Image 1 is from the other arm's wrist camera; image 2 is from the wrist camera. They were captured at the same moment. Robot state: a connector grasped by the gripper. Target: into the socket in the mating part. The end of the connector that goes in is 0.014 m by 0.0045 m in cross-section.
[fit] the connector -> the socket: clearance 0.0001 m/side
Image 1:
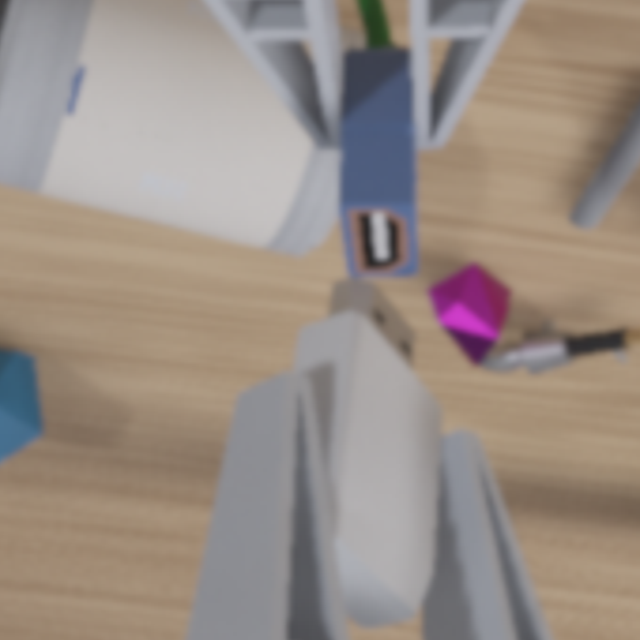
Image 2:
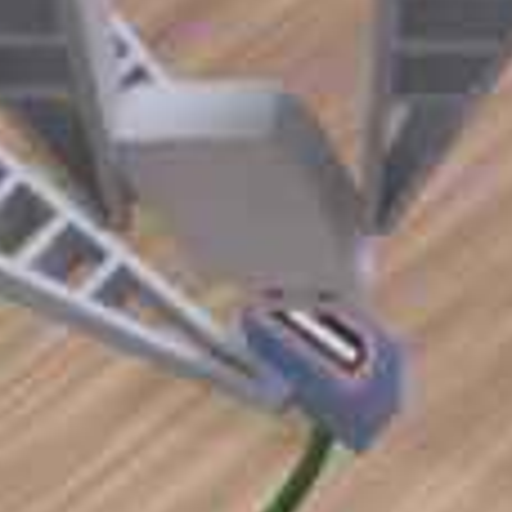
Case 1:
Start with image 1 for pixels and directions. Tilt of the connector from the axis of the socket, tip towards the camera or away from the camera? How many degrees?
16° away
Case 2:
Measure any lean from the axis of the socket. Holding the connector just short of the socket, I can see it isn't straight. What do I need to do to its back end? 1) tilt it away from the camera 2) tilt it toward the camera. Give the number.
1
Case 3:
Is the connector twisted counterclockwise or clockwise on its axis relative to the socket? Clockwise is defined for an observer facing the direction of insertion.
Counterclockwise
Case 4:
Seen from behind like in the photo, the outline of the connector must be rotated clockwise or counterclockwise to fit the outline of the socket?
clockwise
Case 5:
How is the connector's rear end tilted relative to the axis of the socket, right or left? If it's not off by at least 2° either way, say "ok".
Left
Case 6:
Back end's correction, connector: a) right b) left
a
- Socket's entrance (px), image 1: (380, 241)
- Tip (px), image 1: (379, 311)
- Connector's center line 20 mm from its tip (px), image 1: (364, 446)
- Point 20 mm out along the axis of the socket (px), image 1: (378, 391)
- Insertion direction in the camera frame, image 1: [0.00, -0.86, 0.51]
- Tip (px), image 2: (314, 297)
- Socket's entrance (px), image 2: (318, 328)
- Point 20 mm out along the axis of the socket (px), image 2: (308, 260)
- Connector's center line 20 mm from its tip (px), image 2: (255, 204)
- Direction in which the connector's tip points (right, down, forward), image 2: [0.31, 0.49, 0.81]
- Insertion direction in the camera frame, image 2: [0.06, 0.39, 0.92]
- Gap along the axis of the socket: 10 mm
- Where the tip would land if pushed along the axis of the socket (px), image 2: (318, 328)
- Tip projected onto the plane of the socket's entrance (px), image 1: (380, 241)
